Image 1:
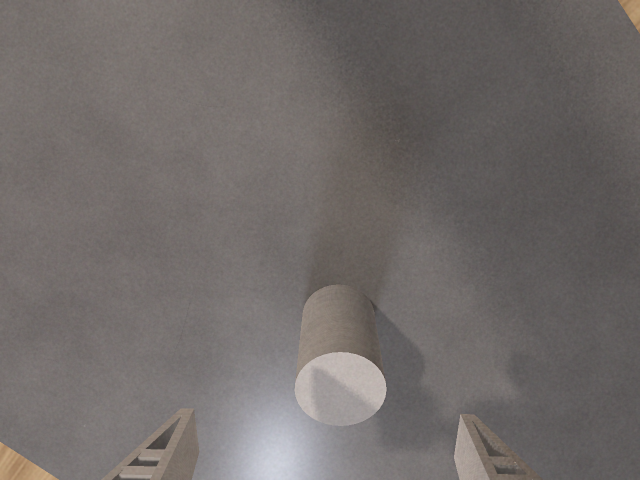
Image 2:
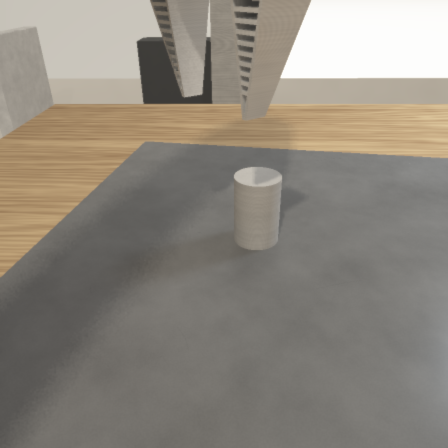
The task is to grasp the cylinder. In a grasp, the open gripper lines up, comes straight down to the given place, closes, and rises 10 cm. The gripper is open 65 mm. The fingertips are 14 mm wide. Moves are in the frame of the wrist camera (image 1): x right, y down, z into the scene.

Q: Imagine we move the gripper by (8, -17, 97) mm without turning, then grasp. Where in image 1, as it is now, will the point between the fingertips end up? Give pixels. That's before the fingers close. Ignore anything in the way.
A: (340, 307)

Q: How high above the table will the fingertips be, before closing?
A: 20 mm

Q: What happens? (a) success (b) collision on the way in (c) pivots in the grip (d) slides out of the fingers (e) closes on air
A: a
